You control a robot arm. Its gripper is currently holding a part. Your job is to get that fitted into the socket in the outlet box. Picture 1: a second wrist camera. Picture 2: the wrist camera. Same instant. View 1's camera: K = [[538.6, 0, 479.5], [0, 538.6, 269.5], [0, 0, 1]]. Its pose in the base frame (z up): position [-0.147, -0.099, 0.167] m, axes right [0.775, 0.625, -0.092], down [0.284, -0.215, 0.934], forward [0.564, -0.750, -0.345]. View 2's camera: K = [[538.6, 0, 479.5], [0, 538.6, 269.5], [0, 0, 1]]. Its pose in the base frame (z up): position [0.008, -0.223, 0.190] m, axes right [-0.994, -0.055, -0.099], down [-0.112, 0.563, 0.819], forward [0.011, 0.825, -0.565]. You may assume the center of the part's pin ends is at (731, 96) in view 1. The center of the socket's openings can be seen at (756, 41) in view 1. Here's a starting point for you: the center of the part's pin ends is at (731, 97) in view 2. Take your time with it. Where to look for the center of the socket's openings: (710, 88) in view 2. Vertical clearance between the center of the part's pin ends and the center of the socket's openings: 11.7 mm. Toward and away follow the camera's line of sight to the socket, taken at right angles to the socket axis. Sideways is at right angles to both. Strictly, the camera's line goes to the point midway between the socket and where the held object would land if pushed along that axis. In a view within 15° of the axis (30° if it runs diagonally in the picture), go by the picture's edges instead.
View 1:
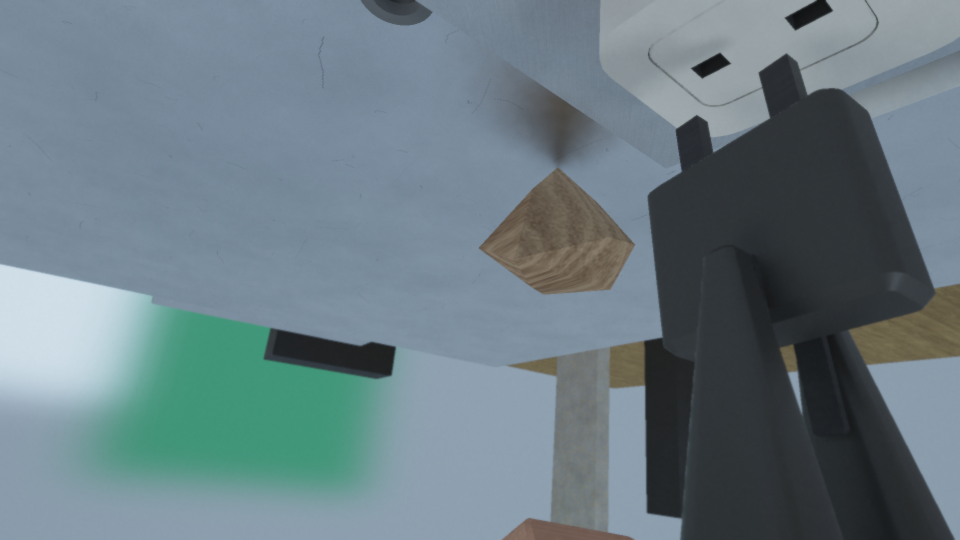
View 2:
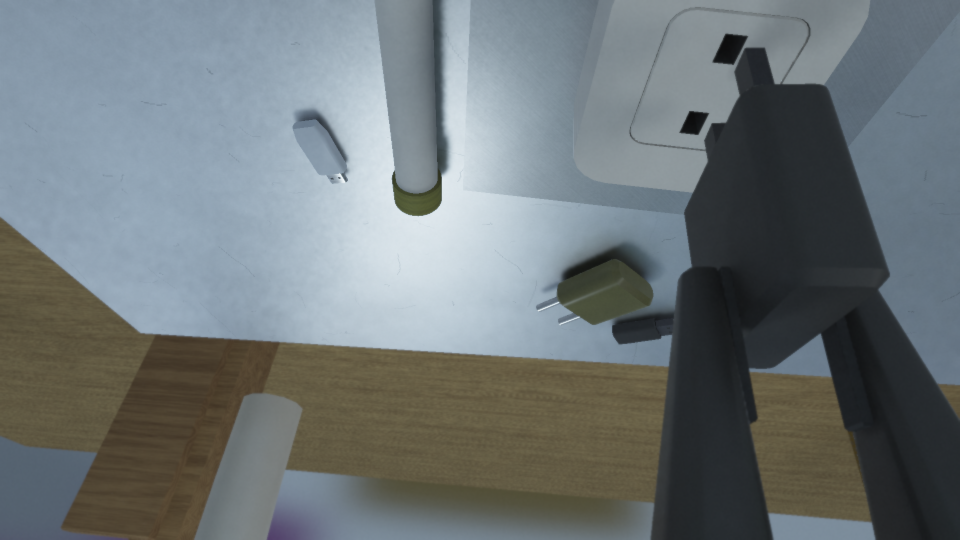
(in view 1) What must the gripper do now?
Tilt the part's rear end 5.2 degrees left and 5.4 degrees farther from the camera, pivoting on its leading end. Twist it 6.7 degrees clockwise, as seen from its rear end. Move the part 6.2 mm right and 2.3 mm closer to the camera. Then slide it straight in.
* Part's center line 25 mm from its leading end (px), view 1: (750, 185)
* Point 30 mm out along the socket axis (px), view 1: (768, 155)
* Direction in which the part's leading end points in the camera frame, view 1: [0.05, -0.89, 0.46]
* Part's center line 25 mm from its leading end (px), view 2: (750, 185)
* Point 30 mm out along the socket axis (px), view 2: (730, 174)
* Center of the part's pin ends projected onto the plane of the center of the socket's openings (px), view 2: (723, 66)
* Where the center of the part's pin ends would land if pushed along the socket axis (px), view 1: (727, 56)
